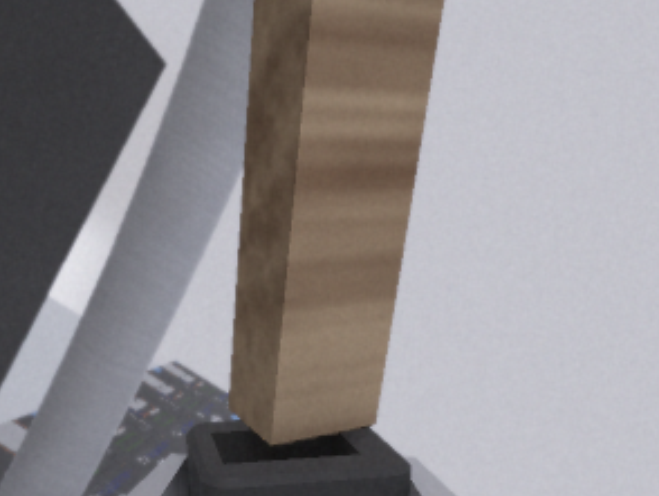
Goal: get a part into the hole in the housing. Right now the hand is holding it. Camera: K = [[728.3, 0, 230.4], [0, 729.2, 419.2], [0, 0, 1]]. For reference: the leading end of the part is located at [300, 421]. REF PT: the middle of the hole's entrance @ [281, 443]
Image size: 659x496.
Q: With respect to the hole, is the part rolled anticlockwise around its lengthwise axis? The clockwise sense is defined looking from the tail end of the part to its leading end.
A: Yes

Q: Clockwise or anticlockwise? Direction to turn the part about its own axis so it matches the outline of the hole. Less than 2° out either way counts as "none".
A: Clockwise

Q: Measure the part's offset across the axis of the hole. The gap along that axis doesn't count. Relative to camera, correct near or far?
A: Near

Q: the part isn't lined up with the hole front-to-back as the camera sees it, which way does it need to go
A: forward, toward the camera

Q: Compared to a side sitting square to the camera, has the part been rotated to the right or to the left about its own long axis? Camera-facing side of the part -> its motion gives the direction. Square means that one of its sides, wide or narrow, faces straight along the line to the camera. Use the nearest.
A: Right

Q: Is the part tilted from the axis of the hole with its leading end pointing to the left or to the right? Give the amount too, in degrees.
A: 5.1° left

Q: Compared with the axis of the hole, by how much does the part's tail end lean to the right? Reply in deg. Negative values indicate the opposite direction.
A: 5.1

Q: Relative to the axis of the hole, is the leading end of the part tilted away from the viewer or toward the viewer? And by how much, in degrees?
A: 8.1° away
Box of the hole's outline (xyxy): [210, 424, 360, 464]
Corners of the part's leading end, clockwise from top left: [235, 415], [325, 399], [367, 427], [272, 446]
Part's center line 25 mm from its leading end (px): [317, 271]
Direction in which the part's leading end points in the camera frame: [-0.06, 0.90, 0.43]
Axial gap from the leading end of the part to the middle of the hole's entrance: 0.3 cm
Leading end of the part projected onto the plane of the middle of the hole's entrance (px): [300, 435]
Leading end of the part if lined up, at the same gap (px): [282, 428]
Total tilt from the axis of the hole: 9.5°
